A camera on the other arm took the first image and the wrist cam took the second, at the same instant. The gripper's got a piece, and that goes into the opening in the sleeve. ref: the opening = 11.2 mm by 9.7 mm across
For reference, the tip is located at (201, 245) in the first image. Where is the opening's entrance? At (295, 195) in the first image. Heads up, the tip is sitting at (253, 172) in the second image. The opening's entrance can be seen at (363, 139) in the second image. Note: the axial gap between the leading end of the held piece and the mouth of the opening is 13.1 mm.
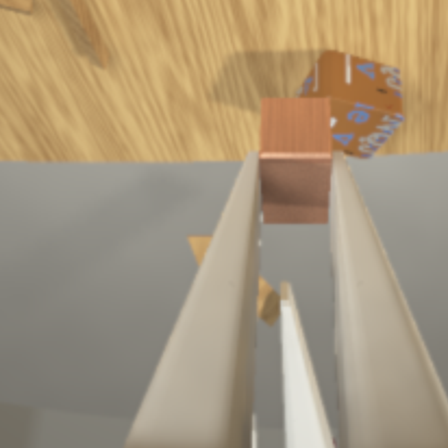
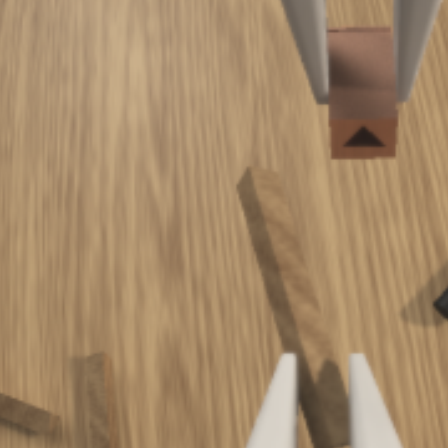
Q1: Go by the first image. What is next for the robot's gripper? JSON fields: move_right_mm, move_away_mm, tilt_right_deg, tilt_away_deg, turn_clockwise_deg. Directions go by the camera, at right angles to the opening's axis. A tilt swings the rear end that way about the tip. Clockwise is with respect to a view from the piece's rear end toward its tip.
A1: {"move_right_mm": 26.0, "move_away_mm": 4.9, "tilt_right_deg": -17, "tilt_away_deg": -6, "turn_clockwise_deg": 6}

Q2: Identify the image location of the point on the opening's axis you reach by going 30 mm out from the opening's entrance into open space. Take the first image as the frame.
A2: (295, 251)

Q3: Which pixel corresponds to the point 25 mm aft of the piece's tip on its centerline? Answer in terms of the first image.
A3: (233, 275)

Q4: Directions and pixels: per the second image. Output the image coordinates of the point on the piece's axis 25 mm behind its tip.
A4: (284, 275)

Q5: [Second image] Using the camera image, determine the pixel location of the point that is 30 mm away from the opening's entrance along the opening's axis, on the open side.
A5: (367, 253)

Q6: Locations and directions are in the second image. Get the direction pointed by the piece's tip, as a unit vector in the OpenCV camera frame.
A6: [-0.30, -0.89, 0.34]

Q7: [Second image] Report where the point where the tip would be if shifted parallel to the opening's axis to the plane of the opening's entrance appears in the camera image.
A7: (255, 124)

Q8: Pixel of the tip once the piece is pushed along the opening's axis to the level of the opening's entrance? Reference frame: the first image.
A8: (196, 220)

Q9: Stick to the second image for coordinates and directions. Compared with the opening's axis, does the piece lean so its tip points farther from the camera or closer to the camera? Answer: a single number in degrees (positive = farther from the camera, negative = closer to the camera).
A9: -7
